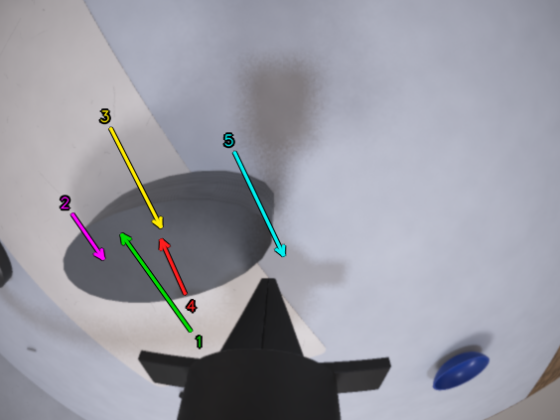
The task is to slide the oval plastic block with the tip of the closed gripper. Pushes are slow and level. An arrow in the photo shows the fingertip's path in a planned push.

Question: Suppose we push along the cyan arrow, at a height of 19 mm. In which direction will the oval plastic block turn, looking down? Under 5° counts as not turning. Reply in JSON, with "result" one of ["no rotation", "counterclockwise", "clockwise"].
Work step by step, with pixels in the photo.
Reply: The push goes from [234, 152] to [283, 254].
In the photo, it goes mostly down.
The center of mass is at [155, 242].
The push's line passes right of the center of mass.
Pushing down, right of the center of mass, turns it clockwise.
Answer: {"result": "clockwise"}
